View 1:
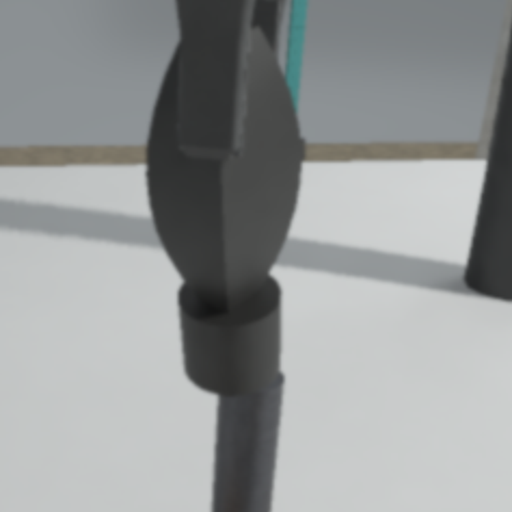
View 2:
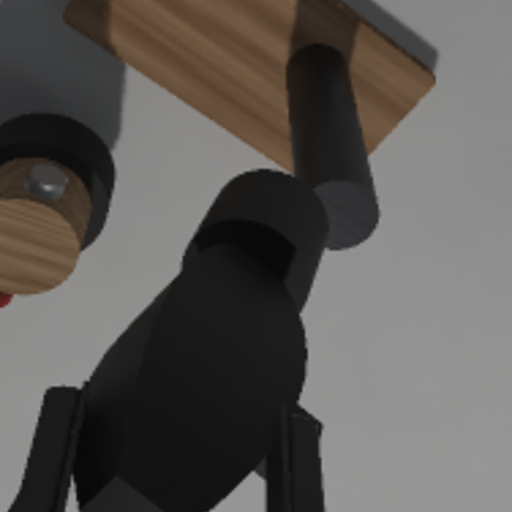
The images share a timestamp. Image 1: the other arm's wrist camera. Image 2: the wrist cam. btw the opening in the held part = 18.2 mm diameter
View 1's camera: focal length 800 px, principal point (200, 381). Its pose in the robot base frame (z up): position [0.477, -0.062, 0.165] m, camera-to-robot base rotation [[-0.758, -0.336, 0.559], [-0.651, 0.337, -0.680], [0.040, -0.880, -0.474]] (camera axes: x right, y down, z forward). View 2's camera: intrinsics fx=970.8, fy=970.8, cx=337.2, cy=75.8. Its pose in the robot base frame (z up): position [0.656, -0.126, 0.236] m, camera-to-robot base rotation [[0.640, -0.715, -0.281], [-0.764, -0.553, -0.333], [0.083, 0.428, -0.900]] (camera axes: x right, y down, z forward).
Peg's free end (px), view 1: (251, 375)
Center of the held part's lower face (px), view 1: (232, 363)
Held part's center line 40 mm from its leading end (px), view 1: (226, 210)
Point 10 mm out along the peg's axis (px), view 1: (254, 339)
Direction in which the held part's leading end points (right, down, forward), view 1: [0.05, 0.74, 0.67]
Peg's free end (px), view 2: (338, 216)
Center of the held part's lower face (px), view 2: (270, 222)
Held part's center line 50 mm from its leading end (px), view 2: (192, 391)
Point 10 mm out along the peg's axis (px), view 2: (342, 244)
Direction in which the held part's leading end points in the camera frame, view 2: [0.16, -0.34, 0.93]
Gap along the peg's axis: 10 mm
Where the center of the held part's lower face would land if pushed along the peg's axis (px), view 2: (269, 194)
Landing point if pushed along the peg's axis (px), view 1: (229, 401)
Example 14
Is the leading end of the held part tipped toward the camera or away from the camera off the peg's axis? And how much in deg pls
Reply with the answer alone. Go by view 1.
Away, 14°
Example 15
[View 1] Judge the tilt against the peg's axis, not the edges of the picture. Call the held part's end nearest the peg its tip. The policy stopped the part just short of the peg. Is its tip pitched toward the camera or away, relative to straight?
Its tip is pitched away from the camera.
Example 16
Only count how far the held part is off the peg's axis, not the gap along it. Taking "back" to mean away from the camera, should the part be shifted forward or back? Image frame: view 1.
back
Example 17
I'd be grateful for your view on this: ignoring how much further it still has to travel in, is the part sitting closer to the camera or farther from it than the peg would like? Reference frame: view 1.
closer
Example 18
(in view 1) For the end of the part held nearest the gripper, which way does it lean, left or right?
left
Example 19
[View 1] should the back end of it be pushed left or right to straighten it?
right
